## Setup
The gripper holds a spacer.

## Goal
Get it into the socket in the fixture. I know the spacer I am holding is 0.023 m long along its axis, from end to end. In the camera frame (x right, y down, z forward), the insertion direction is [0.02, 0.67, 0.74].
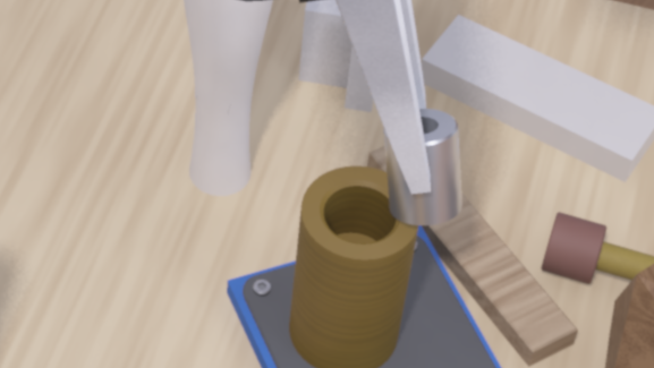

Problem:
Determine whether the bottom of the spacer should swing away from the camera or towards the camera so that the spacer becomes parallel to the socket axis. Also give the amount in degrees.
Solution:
Away, 19 degrees
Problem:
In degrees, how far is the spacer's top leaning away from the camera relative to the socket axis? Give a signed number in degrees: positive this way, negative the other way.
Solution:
19
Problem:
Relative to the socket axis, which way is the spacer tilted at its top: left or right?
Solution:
Left
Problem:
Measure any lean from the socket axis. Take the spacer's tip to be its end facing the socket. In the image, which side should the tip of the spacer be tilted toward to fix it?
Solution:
Left
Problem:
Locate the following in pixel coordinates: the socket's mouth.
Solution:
(360, 211)
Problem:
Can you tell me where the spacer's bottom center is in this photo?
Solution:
(425, 206)
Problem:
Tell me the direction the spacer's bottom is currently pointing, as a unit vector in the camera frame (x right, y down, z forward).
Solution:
[0.14, 0.88, 0.45]
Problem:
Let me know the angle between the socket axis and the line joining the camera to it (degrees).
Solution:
38 degrees
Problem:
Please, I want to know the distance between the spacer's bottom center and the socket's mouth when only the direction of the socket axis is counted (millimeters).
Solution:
4.7 mm
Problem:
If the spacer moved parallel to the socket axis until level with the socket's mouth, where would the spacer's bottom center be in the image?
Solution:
(423, 217)
